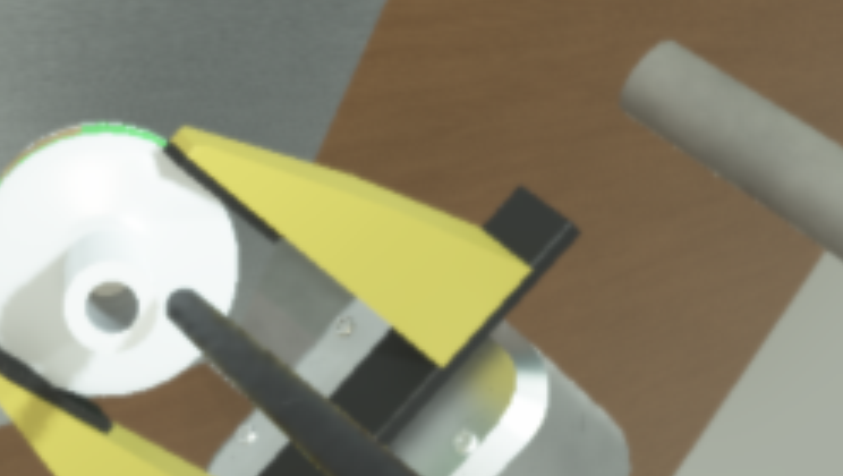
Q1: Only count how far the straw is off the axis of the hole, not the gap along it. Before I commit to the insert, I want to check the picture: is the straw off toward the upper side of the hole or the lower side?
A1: It's off toward the upper side in the picture.
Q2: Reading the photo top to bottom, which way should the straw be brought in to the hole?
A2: Toward the bottom
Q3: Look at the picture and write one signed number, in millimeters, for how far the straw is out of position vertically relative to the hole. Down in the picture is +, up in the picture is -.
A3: -1 mm
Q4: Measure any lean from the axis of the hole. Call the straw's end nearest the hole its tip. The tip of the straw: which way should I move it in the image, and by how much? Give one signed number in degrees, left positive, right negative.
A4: -8°
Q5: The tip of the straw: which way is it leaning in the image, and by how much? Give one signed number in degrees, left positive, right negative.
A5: 8°
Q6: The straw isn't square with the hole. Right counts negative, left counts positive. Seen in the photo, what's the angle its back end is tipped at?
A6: -8°
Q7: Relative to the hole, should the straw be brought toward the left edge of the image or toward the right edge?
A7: It should be brought toward the left edge.
